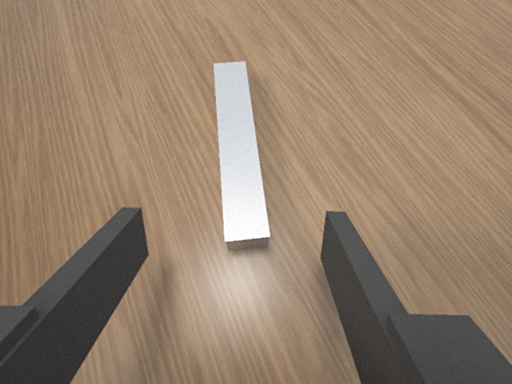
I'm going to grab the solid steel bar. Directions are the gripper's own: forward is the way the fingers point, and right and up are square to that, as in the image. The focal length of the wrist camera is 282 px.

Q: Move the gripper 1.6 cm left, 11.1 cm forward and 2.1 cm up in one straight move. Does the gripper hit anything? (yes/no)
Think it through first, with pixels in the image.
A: Path of the gripper's tip: (233, 233) to (225, 134)
Height above the table: 4.9 cm to -0.7 cm
After 8.2 cm, a finger hits the table at (283, 170).
Answer: yes
